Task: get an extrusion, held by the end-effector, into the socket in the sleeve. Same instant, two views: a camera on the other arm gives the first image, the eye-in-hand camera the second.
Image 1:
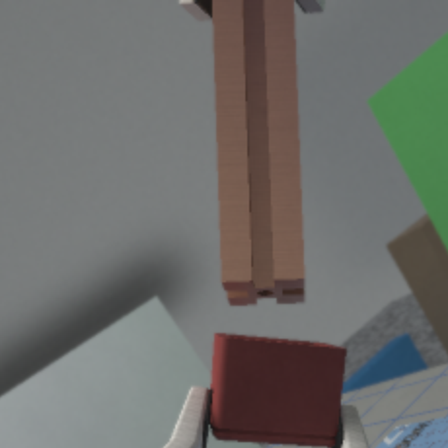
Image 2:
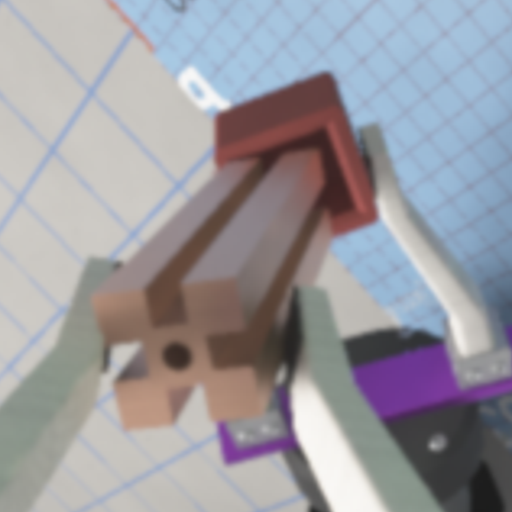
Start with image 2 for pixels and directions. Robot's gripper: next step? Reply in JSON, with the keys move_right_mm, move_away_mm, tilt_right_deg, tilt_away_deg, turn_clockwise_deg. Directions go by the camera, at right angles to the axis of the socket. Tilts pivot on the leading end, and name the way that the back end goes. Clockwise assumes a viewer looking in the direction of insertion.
{"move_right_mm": 4.3, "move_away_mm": 2.5, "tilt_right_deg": 9, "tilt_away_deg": 14, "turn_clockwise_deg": -10}
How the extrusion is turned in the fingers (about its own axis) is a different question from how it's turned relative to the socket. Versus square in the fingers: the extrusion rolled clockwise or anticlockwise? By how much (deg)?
19.5 degrees anticlockwise
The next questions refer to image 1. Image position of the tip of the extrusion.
(265, 293)
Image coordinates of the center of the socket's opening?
(276, 340)
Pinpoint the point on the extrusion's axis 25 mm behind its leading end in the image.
(261, 196)
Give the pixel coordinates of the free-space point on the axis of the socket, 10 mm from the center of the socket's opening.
(280, 299)
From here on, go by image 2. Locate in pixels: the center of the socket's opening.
(298, 187)
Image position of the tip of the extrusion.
(280, 201)
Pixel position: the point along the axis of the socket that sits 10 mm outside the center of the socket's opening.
(300, 207)
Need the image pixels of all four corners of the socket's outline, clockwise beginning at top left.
(235, 162), (327, 128), (358, 212), (270, 243)
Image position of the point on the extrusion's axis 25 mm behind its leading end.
(262, 228)
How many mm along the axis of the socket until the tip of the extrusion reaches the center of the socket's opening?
11.3 mm
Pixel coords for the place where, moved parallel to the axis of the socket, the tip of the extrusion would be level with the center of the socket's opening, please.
(278, 179)
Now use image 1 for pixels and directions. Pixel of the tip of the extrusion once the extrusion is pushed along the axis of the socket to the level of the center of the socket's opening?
(261, 338)
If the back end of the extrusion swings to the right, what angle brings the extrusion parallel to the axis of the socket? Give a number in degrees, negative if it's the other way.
7.0
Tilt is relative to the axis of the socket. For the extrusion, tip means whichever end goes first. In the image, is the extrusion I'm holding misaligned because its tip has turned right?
Yes
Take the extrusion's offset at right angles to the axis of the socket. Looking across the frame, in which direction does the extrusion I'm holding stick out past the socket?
To the left.
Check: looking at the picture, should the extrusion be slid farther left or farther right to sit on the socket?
Farther right
